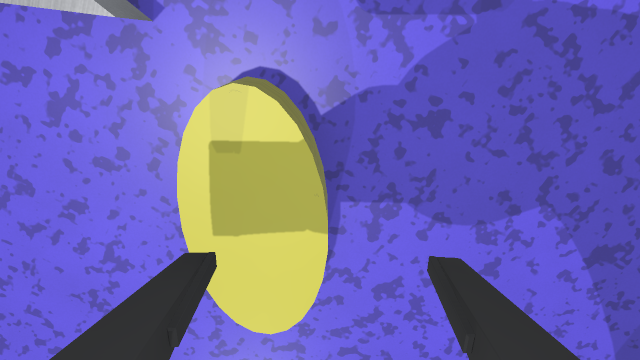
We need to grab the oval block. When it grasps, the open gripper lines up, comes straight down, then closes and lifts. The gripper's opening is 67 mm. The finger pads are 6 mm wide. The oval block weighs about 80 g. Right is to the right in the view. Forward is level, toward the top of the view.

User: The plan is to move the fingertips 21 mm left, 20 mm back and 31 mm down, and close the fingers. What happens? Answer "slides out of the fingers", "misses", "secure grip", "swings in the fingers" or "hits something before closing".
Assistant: secure grip

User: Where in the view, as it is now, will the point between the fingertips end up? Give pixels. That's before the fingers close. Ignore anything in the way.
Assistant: (271, 260)
